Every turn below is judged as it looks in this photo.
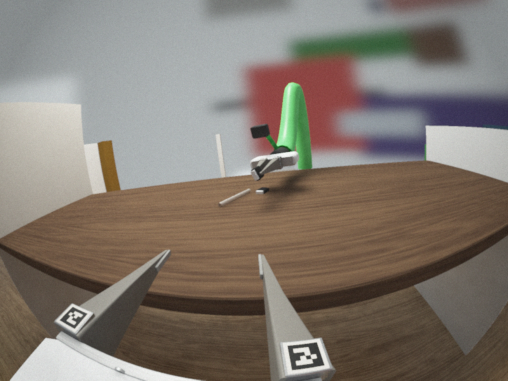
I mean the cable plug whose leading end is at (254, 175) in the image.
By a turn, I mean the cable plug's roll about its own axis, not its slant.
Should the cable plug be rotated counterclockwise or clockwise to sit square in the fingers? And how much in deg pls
20 degrees clockwise
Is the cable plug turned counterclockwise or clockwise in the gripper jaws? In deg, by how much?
20 degrees counterclockwise
